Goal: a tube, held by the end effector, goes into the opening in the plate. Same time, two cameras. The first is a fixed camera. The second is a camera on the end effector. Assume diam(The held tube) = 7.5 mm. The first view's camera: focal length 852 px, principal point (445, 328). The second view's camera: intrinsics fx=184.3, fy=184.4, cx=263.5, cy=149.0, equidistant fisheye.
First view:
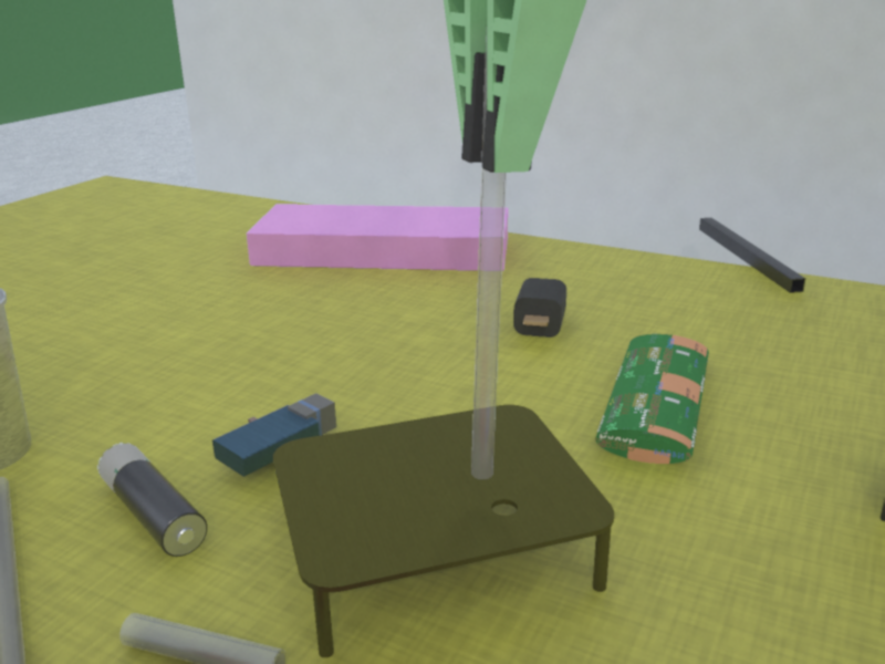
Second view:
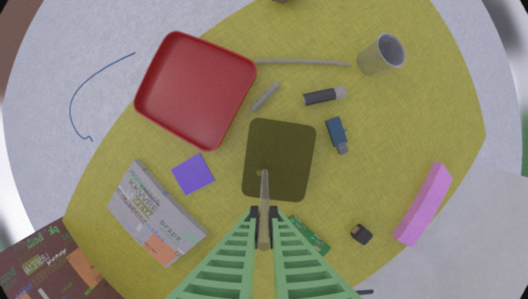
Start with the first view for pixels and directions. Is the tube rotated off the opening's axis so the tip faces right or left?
left
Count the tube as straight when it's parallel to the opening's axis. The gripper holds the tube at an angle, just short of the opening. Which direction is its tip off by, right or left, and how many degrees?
Left, 1.8 degrees
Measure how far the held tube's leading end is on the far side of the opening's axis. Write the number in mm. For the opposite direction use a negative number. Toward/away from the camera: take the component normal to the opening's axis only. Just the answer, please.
4
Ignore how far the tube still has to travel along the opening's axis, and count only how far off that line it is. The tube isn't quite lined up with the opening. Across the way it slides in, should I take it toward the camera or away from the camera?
toward
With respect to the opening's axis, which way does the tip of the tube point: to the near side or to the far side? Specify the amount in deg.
near side, 0.3°
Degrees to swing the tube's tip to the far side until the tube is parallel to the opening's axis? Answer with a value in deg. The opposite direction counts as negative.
0.3
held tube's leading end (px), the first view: (482, 473)
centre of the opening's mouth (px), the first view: (504, 507)
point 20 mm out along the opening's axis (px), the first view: (505, 458)
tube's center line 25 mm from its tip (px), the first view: (484, 409)
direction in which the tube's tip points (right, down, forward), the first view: [-0.02, 0.91, 0.41]
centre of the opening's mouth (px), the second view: (259, 173)
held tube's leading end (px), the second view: (264, 171)
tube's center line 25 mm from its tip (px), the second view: (264, 177)
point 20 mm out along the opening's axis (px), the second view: (259, 177)
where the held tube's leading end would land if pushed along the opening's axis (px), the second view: (264, 169)
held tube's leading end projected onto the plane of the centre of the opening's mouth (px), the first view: (481, 499)
